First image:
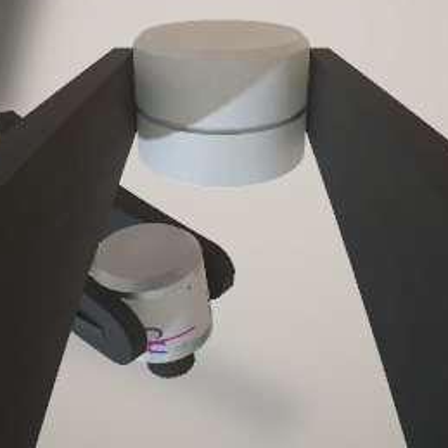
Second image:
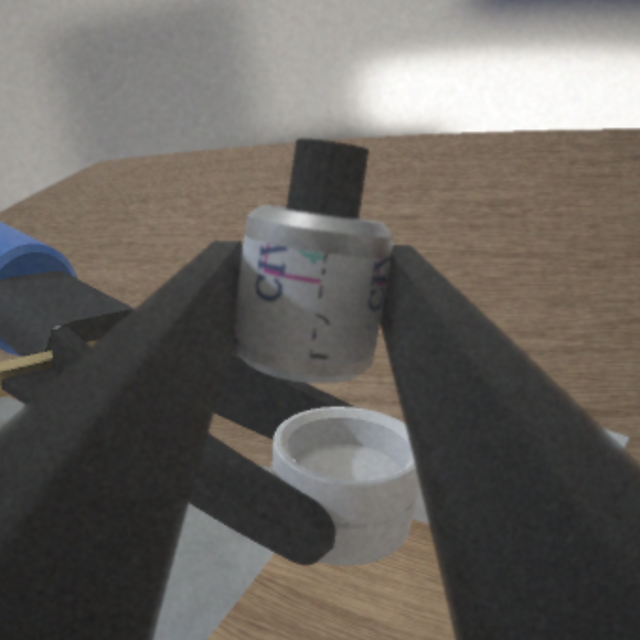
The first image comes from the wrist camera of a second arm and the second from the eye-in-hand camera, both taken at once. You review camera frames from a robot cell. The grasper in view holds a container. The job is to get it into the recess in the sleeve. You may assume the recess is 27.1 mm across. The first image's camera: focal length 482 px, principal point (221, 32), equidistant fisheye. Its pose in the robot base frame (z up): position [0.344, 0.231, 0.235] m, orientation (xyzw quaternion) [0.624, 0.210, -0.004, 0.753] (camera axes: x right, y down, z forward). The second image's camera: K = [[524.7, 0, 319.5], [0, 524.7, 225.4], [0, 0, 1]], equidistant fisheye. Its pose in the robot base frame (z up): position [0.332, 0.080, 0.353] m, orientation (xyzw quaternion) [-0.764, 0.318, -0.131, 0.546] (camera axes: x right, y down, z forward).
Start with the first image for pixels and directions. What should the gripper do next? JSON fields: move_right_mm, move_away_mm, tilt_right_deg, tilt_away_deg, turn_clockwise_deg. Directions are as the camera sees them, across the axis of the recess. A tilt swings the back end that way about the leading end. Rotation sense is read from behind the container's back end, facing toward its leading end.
{"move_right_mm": 17.3, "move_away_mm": 0.5, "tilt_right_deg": -6, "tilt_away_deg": 0, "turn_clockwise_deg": 0}
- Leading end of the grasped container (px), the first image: (142, 249)
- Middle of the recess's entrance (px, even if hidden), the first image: (221, 149)
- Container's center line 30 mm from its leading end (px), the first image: (165, 339)
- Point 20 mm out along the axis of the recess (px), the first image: (221, 231)
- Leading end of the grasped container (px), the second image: (301, 361)
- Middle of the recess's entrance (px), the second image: (350, 440)
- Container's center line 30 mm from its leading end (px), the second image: (325, 194)
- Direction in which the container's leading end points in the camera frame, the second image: [-0.14, 0.99, 0.06]
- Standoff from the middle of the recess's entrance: 24 mm
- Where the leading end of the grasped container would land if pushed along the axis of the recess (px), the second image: (293, 469)
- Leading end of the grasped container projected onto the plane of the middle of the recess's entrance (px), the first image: (135, 152)
